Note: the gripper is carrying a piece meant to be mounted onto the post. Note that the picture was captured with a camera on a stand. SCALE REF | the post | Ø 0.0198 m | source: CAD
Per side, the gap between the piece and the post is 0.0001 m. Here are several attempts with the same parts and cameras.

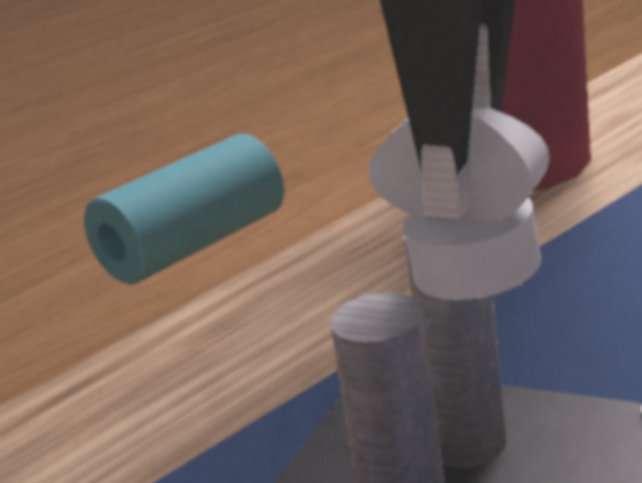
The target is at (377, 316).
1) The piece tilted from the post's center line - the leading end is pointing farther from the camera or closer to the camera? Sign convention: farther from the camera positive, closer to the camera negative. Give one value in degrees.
-2
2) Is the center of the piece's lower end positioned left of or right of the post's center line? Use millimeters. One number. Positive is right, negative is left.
22.7

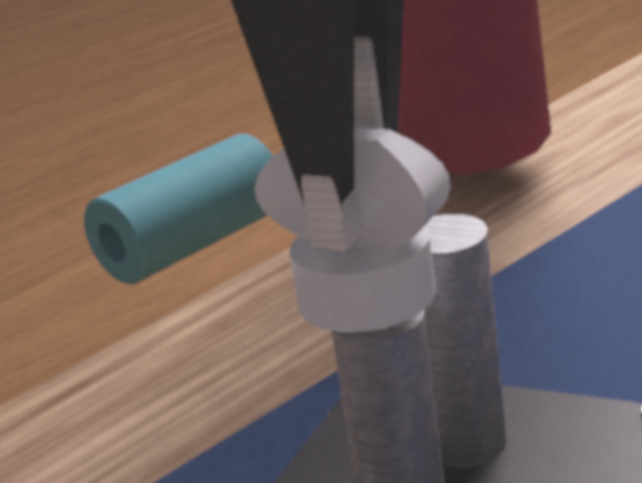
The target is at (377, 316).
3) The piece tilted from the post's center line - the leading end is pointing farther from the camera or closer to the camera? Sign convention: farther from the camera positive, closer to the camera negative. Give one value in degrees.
-1
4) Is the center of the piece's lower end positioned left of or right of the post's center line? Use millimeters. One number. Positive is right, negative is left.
-1.4

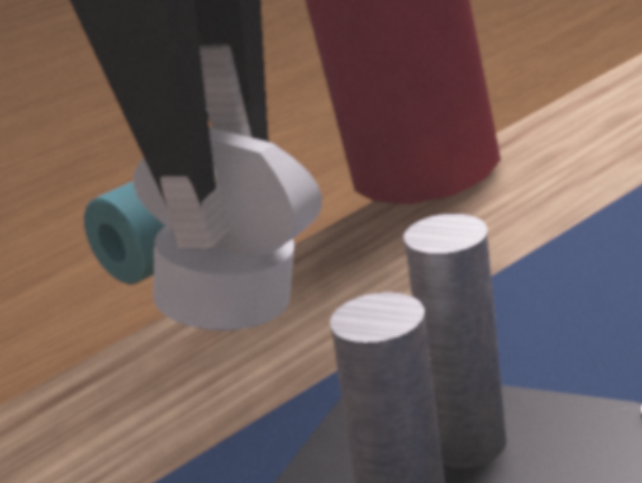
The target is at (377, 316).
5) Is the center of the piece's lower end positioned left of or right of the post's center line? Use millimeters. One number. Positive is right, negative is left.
-31.1

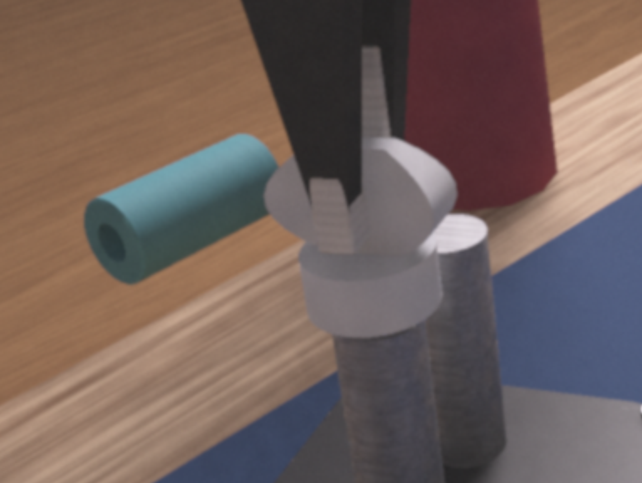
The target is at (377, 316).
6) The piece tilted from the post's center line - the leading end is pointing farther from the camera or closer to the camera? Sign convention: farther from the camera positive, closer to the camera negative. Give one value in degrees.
0
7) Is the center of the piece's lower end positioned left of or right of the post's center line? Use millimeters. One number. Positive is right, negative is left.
0.0

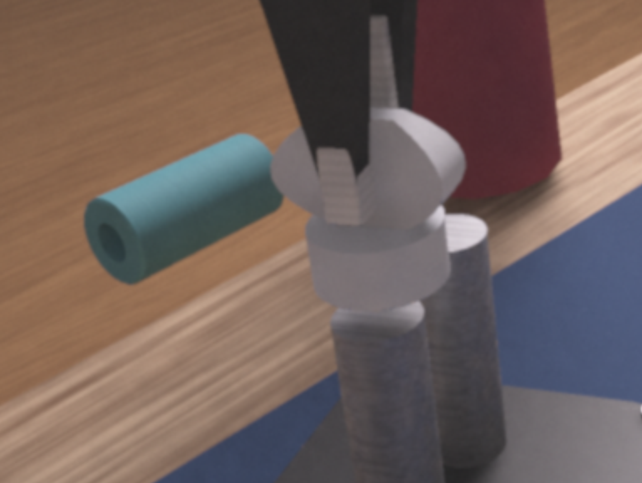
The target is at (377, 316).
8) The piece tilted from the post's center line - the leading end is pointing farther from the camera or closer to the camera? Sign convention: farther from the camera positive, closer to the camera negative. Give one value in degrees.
0
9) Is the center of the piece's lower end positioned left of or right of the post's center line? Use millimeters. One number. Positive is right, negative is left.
2.2

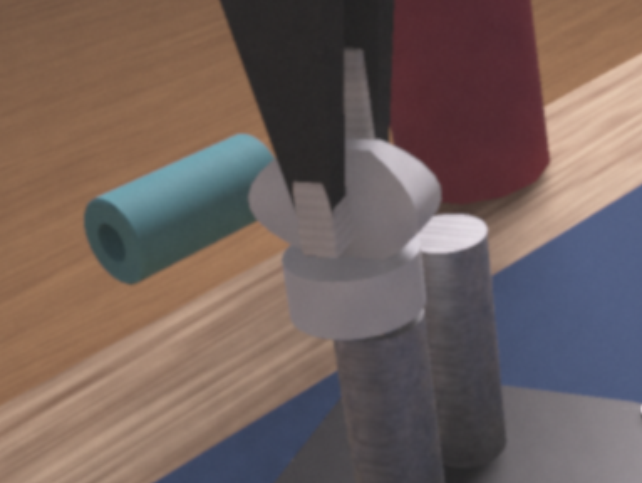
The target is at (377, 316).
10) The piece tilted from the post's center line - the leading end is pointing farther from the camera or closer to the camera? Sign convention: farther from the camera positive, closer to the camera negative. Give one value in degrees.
-2
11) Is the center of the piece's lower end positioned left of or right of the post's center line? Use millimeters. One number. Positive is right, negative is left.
-3.6

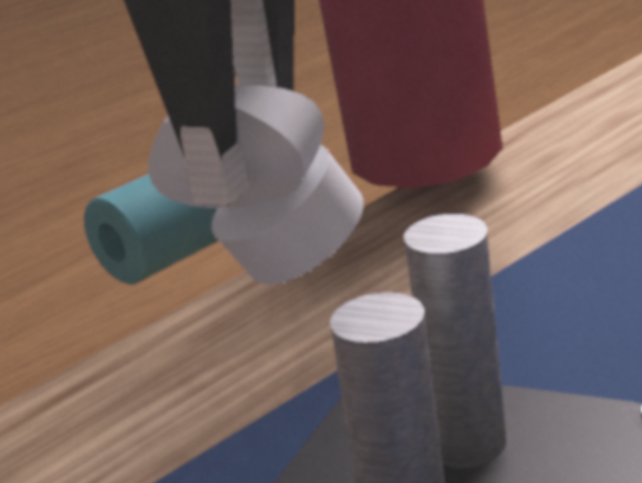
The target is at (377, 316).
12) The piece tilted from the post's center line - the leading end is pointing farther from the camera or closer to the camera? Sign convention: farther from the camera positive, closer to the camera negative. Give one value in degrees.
5
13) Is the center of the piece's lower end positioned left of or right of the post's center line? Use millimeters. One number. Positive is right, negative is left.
-12.0

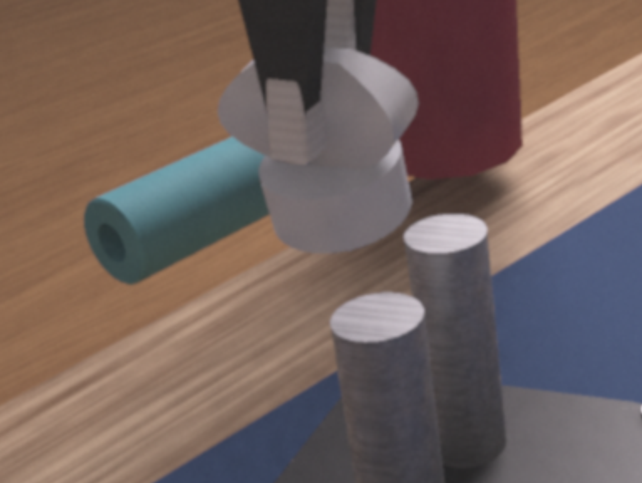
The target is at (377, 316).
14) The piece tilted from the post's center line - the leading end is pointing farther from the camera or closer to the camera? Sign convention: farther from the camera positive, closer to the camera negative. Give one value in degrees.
8
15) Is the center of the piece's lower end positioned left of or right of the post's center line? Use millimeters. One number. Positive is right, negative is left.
-4.0
